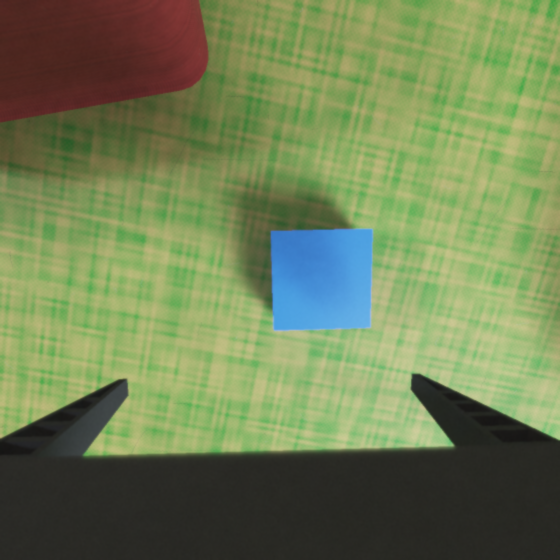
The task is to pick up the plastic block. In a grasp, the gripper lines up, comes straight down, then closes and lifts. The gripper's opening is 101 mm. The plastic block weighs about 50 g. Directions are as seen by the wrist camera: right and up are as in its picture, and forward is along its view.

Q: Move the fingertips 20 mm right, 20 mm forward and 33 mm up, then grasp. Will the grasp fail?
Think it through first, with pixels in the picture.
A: Open fingertips: (201, 291) and (438, 289)
Their height above the table: 37 mm
Way in: clear.
Between the pads: nothing. They close 9 mm short of it.
Answer: Yes.
